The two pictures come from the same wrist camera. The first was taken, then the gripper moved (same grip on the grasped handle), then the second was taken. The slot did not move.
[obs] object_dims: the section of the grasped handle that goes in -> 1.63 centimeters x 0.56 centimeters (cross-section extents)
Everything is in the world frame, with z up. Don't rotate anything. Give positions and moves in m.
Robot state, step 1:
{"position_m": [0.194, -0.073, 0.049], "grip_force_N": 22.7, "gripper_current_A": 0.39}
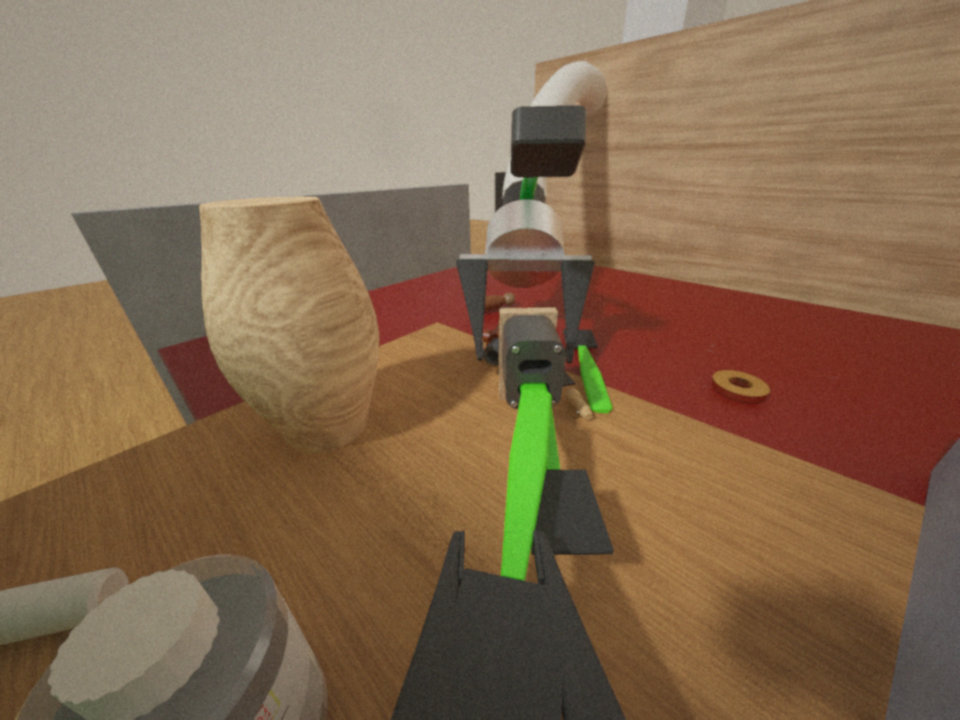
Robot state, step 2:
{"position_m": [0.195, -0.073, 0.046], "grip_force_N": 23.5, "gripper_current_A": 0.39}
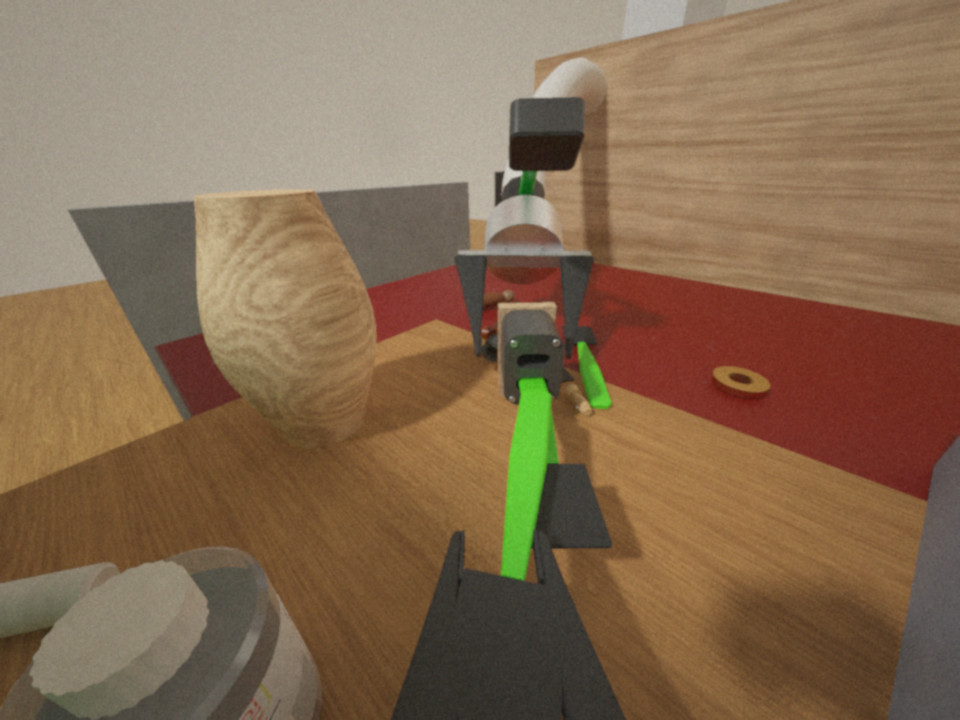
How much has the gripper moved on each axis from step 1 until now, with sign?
[0.001, 0.000, -0.003]
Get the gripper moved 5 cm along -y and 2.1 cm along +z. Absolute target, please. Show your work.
Now at [0.195, -0.073, 0.046]
Move by [0.000, -0.050, 0.021]
x: 0.195 + 0.000 = 0.195
y: -0.073 - 0.050 = -0.123
z: 0.046 + 0.021 = 0.067
Answer: [0.195, -0.123, 0.067]
